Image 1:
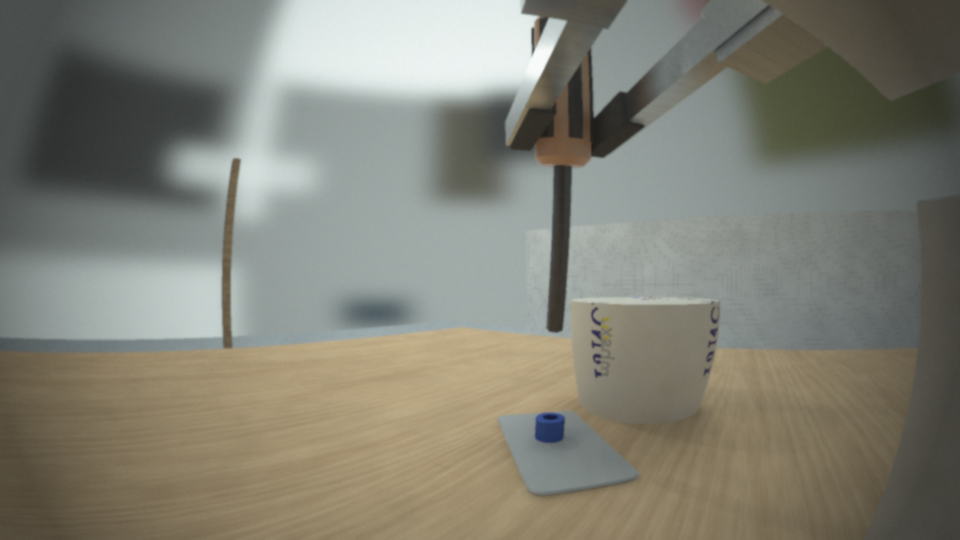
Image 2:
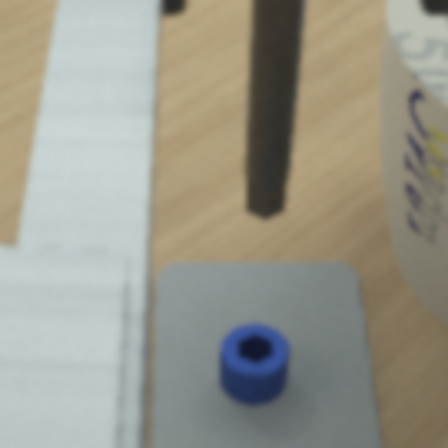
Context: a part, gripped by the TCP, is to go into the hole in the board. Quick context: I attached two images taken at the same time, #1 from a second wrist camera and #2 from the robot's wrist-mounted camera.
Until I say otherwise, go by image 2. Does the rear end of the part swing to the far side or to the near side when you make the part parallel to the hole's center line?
Far side
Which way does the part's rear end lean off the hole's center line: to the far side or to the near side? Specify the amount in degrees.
13° to the near side
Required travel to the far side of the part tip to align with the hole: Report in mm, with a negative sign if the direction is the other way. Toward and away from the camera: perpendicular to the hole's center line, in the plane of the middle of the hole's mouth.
0
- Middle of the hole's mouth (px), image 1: (550, 417)
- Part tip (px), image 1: (554, 330)
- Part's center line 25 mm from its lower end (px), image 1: (558, 274)
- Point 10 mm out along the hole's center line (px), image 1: (551, 396)
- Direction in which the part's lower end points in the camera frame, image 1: [-0.01, 0.98, 0.20]
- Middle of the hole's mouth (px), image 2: (255, 348)
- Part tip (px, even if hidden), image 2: (265, 204)
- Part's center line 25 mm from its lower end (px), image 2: (271, 119)
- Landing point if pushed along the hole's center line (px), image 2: (255, 348)
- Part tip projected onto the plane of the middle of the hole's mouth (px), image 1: (550, 417)
